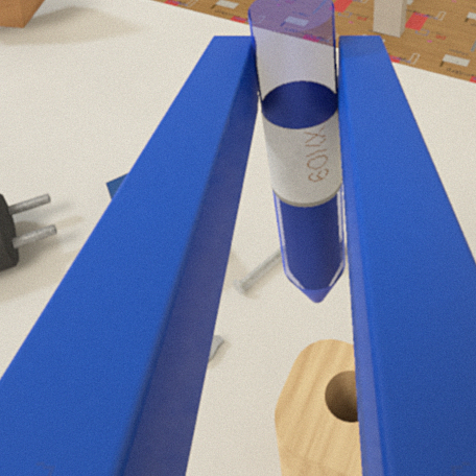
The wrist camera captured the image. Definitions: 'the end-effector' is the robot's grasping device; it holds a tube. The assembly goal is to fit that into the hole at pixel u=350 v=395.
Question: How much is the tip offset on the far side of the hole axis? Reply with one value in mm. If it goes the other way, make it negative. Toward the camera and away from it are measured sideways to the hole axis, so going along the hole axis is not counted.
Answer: -3
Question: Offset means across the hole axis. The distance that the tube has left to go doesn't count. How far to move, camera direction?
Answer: 3 mm away from the camera.
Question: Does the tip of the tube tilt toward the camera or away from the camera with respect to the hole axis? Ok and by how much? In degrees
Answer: toward, 1 deg
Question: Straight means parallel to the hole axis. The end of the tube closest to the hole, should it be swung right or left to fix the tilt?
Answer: It should be swung left.
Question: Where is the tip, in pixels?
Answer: (317, 296)
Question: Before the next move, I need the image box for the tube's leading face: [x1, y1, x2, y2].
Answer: [310, 290, 324, 303]
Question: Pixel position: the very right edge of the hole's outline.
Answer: (376, 396)
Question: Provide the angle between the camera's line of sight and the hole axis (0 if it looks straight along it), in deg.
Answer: 26 deg
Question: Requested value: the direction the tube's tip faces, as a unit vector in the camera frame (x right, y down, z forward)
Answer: [0.05, 0.79, 0.61]
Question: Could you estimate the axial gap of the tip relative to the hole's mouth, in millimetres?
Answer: 53 mm
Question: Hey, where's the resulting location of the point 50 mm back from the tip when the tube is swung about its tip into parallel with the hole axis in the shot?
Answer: (312, 130)
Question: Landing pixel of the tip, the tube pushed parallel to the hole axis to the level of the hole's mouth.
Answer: (320, 407)
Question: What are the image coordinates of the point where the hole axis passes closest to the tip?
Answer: (354, 284)
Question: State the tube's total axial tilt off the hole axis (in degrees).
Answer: 2 deg
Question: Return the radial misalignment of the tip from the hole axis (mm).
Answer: 9 mm
